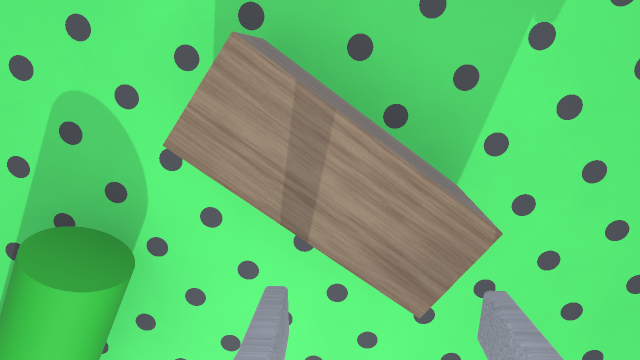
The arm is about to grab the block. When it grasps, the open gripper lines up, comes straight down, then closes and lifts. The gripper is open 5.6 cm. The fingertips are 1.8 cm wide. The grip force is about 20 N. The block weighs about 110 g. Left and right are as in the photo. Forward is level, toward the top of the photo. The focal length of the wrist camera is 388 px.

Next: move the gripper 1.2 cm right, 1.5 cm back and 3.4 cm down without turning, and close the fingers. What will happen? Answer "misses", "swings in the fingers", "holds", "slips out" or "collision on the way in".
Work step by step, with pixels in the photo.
Open fingertips: (329, 289) and (474, 292)
Their height above the table: 2.4 cm
Way in: clear.
The fingers overlap it by 2.3 cm from their tips.
They meet a corner or a slope.
That's too steep for friction to hold.
Answer: slips out

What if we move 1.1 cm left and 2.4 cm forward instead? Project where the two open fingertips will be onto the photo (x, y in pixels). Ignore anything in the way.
(246, 239) and (449, 243)

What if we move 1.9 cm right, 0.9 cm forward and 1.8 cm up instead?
(359, 329) and (595, 335)
